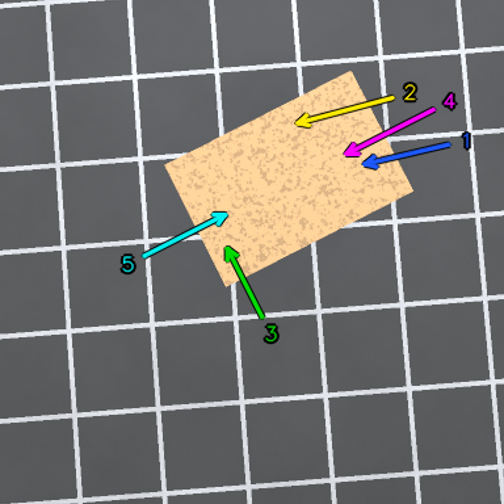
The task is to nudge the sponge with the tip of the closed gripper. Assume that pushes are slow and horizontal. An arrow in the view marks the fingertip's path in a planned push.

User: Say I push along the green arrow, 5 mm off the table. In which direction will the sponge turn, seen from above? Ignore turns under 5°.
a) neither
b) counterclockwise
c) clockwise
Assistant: c
